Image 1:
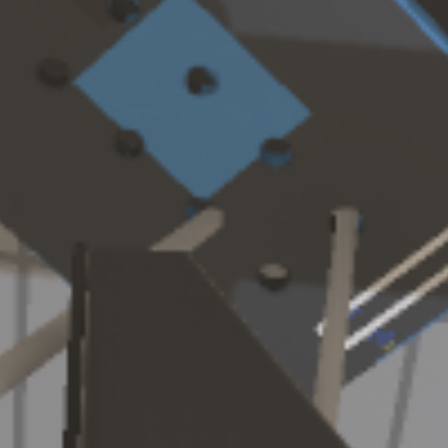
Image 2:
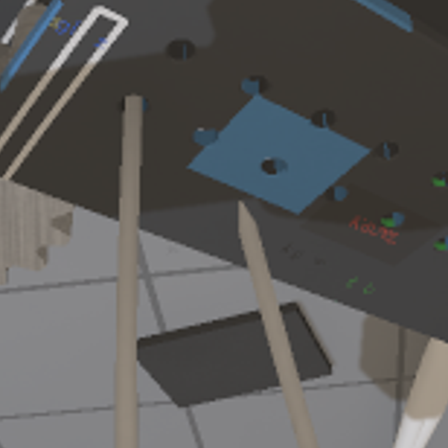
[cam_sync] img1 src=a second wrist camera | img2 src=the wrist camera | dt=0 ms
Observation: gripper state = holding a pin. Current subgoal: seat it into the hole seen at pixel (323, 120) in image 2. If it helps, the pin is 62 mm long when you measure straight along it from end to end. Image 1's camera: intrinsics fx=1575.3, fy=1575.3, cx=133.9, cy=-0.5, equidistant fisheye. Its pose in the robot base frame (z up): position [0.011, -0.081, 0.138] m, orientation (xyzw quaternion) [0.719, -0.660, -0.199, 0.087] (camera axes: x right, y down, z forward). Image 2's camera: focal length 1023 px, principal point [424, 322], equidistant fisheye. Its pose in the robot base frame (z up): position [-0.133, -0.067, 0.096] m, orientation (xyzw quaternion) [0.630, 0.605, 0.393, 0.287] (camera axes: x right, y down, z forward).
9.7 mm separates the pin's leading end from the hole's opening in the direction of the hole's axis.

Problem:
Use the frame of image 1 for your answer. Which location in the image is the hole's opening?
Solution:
[127, 145]

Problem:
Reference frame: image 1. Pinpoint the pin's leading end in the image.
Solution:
[220, 212]

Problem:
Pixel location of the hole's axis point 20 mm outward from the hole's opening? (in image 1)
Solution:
[81, 269]

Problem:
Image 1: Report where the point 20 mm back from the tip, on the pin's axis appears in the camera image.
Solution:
[143, 270]

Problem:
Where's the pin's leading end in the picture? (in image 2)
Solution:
[240, 201]

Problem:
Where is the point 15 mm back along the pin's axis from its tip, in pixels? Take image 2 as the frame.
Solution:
[278, 341]

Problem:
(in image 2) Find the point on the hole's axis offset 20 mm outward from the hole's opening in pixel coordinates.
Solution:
[342, 273]

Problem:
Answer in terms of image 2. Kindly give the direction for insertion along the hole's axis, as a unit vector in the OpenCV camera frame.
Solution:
[-0.15, -0.84, 0.53]

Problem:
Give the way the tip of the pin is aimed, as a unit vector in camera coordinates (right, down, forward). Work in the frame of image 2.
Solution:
[-0.29, -0.93, 0.22]

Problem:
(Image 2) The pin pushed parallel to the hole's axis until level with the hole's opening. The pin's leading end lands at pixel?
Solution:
[237, 131]

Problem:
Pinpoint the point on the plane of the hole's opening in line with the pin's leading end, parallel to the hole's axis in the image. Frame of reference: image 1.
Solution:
[234, 155]

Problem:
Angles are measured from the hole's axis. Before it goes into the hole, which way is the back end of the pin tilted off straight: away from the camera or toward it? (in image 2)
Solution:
The back end is tilted 18° away from the camera.

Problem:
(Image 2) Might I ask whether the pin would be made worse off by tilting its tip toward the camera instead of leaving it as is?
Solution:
Yes

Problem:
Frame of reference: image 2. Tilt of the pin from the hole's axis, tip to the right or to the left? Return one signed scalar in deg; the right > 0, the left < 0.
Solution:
-10

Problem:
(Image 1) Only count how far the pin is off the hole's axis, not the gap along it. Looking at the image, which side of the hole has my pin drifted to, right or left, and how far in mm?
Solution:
Right, 9.0 mm

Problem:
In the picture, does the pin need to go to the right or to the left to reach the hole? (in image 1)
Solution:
It needs to go to the left.
